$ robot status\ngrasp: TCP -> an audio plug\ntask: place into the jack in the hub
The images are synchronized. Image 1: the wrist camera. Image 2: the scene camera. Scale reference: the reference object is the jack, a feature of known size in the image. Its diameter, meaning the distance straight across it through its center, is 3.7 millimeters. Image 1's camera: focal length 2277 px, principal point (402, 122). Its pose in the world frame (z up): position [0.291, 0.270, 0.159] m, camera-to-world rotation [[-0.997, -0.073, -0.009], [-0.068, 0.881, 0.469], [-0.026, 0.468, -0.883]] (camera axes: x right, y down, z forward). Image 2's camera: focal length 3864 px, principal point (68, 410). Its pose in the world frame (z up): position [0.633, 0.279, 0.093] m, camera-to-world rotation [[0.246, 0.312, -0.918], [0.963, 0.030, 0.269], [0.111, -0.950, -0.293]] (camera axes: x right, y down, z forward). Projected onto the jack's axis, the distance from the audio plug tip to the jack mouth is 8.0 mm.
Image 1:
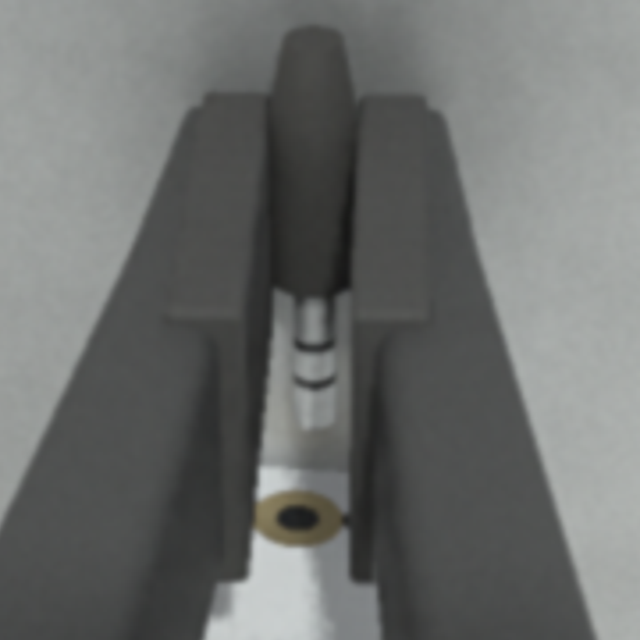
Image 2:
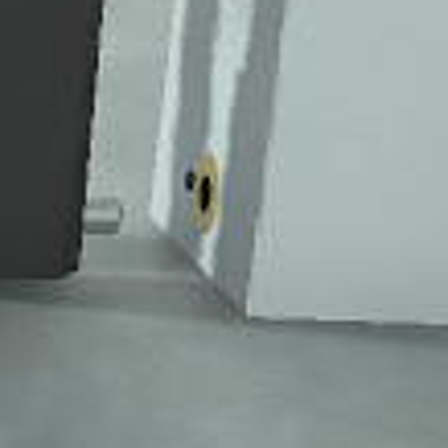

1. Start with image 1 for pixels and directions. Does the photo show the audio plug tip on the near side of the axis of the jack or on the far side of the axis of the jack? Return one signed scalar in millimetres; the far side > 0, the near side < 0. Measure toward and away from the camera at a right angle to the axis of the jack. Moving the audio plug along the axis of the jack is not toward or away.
2.7

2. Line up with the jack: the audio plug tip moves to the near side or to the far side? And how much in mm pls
Near side, 2.7 mm

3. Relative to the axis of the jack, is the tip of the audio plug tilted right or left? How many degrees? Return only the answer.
Right, 3 deg

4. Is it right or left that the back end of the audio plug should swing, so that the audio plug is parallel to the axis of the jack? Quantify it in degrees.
Right, 3 deg

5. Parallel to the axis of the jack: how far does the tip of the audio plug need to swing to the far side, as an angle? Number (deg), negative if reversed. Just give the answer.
1
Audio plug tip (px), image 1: (314, 421)
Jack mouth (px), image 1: (297, 518)
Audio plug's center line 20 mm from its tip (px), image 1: (313, 209)
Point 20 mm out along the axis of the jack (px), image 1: (309, 316)
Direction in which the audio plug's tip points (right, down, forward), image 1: [-0.01, 0.89, 0.45]
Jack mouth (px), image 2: (205, 193)
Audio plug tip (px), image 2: (118, 216)
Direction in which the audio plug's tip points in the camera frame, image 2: [0.95, 0.00, 0.31]
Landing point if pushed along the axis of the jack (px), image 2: (199, 219)
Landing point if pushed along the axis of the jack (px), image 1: (309, 498)
